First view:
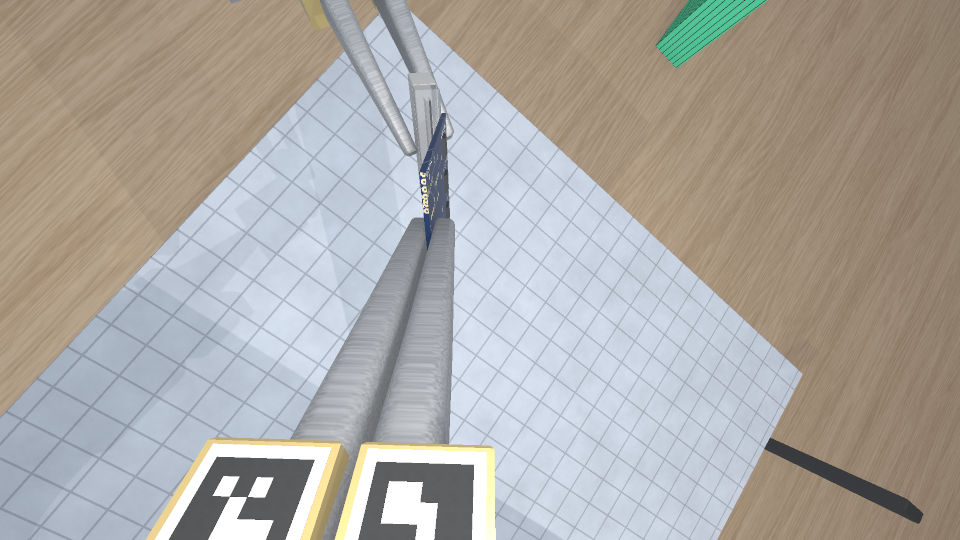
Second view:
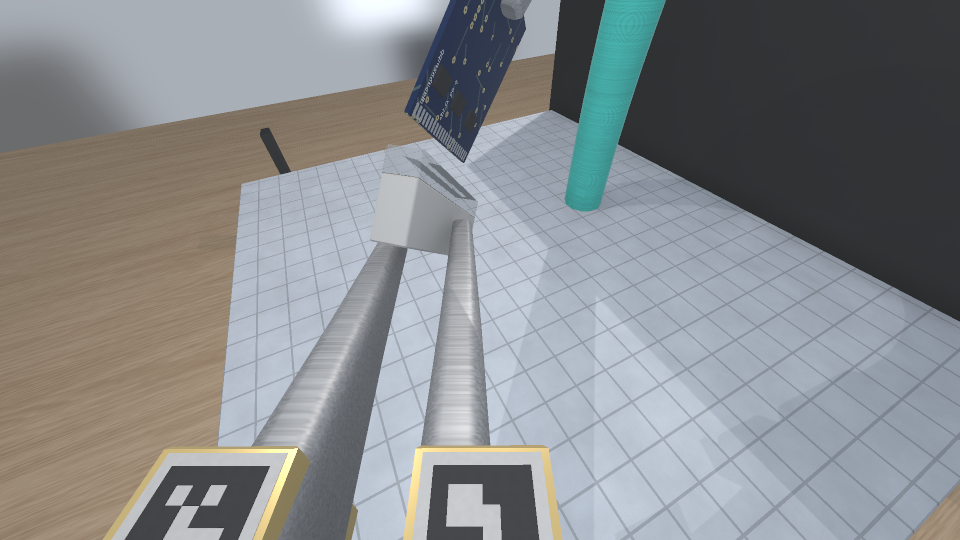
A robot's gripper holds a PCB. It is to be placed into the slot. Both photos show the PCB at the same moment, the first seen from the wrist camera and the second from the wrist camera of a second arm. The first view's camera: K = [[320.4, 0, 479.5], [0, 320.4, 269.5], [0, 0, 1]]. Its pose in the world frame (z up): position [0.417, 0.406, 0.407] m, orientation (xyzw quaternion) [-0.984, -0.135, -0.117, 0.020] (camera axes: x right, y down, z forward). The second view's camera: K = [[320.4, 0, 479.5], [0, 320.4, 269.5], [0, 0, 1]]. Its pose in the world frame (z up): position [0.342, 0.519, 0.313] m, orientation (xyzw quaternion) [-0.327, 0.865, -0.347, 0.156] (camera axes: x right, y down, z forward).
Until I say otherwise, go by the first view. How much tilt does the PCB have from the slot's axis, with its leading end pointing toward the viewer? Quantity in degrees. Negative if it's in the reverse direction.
-9
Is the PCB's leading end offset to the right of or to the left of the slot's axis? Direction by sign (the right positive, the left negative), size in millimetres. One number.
3.5
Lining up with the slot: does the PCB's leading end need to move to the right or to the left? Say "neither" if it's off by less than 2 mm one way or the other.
left
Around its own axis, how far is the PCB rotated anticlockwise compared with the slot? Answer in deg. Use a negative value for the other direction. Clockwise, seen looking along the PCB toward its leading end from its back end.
0
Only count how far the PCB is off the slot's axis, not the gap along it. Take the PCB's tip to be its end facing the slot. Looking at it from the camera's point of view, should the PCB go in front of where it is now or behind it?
front
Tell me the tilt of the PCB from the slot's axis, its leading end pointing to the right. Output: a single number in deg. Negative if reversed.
15
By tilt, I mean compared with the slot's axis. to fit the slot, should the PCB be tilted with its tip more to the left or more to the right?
left
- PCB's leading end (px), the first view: [446, 172]
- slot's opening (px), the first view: [432, 158]
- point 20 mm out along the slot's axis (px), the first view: [440, 181]
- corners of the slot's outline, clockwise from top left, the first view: [425, 101], [430, 100], [437, 203], [433, 204]
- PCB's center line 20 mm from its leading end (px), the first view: [441, 194]
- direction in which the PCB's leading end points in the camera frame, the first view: [0.02, -0.66, 0.75]
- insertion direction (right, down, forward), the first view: [-0.27, -0.70, 0.66]
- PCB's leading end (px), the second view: [440, 143]
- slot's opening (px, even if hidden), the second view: [444, 179]
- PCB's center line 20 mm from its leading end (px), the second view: [466, 84]
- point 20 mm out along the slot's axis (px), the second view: [455, 118]
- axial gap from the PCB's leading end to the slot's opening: 11.9 mm
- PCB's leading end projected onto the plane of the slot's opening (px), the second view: [433, 178]
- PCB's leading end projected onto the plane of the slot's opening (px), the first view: [441, 159]
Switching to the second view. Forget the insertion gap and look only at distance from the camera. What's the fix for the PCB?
Move it toward the camera.
